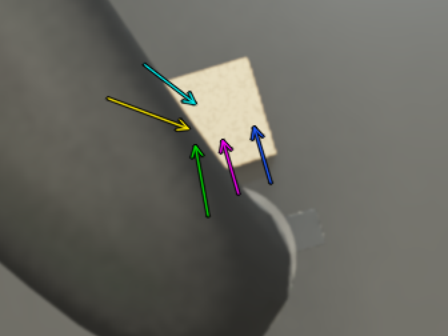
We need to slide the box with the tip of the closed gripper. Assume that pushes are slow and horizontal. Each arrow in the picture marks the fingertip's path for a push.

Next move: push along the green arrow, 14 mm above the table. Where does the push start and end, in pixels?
From (208, 215) to (195, 146)

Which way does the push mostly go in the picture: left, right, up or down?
up

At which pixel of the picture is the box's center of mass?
(216, 120)

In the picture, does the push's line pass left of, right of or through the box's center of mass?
Left of it

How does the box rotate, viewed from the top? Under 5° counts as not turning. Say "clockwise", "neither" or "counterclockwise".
clockwise
